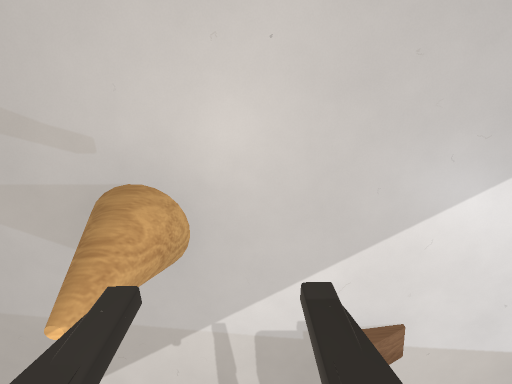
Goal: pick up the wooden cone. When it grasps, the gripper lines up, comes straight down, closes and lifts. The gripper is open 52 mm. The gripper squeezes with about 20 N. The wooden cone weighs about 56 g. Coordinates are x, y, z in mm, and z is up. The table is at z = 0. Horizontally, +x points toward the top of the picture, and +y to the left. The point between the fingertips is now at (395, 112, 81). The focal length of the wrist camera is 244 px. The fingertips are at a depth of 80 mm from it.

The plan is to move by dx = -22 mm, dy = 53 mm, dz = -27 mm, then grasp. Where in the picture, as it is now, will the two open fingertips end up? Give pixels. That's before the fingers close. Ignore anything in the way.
(57, 292) and (172, 289)

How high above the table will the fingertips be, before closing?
54 mm

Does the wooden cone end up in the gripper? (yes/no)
yes

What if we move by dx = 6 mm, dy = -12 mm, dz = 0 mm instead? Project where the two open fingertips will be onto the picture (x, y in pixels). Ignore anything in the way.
(176, 277) and (338, 274)
